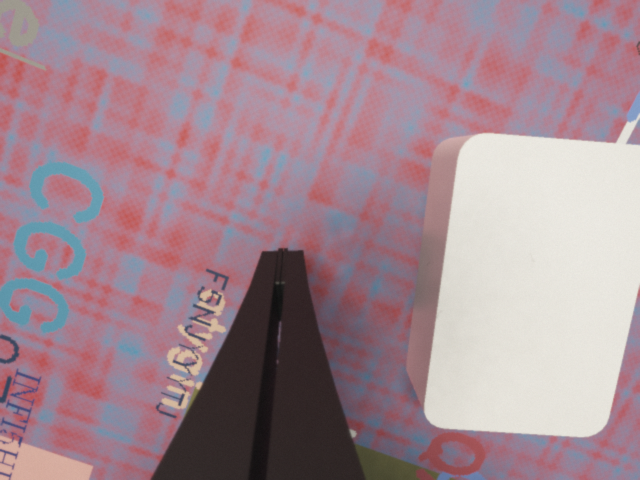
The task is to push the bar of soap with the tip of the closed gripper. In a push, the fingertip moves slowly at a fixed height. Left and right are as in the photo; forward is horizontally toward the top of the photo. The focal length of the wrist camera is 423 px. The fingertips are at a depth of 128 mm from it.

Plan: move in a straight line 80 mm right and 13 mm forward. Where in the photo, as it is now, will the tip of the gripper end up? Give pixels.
(552, 225)

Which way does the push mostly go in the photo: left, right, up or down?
right

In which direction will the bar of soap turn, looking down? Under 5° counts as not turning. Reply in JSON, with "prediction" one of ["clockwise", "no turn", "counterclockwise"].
{"prediction": "clockwise"}

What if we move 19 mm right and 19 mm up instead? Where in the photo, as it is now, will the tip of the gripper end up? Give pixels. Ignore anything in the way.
(354, 286)
